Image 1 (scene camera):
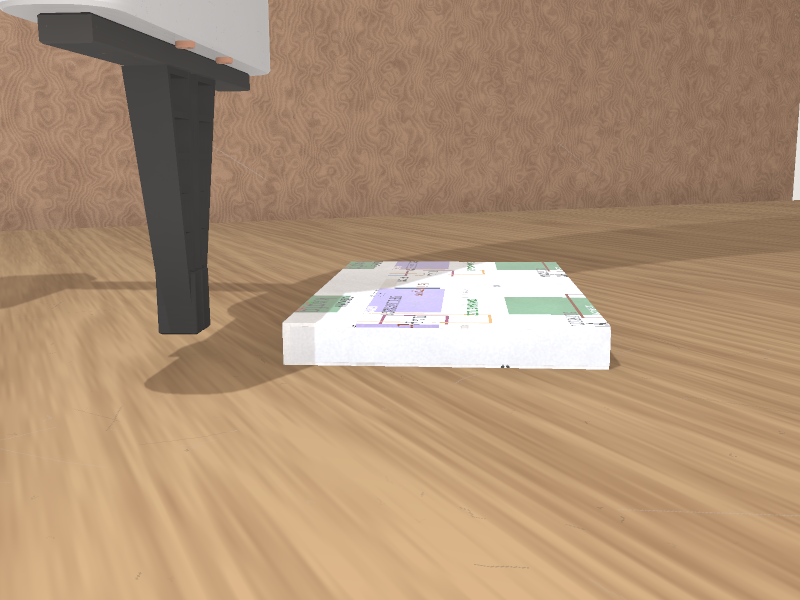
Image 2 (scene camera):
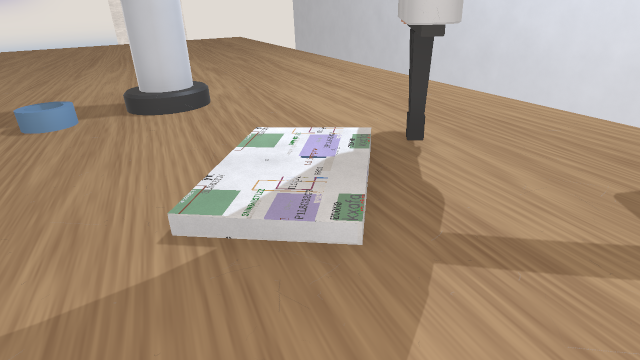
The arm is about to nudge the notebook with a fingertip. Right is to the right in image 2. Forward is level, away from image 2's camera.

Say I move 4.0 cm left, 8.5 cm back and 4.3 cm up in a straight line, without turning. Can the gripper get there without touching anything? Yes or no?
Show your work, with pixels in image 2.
Path of the gripper's tip: [414, 137] to [375, 108]
Height above the table: 0.7 cm to 5.1 cm
Nothing is in the way.
Answer: Yes
